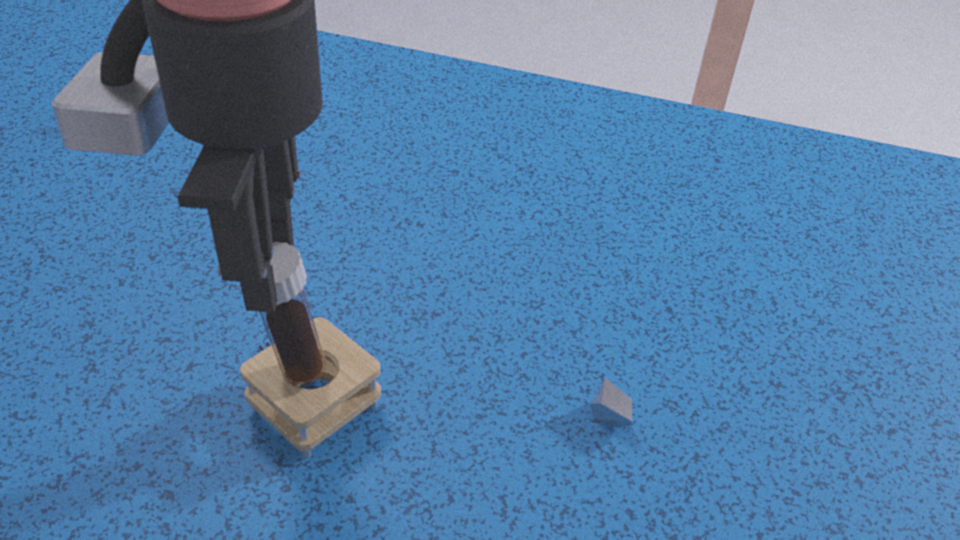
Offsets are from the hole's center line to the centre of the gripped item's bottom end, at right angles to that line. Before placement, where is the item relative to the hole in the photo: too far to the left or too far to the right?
It's too far to the left.

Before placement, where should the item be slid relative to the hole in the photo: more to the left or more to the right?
It should be slid more to the right.

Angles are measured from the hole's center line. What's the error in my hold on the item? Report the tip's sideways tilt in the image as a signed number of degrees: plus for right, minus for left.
8°

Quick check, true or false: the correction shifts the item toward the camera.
False
